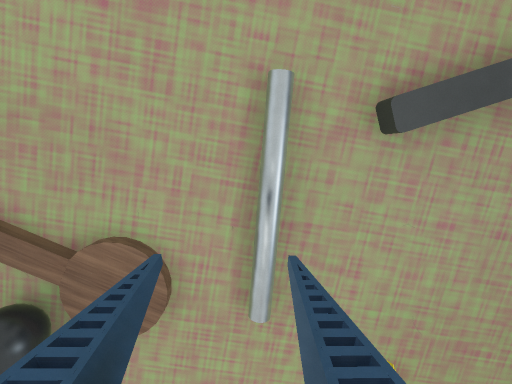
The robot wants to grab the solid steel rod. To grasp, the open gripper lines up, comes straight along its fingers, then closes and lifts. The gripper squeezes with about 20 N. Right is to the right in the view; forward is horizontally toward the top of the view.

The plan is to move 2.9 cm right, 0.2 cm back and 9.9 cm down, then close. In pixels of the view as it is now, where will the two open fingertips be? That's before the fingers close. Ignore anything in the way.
(234, 211) and (303, 212)

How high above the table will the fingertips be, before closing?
0.6 cm

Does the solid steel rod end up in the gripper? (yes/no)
yes

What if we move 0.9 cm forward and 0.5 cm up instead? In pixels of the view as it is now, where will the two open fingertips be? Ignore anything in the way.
(156, 244) and (290, 245)

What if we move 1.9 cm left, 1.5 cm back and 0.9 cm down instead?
(131, 279) and (247, 279)
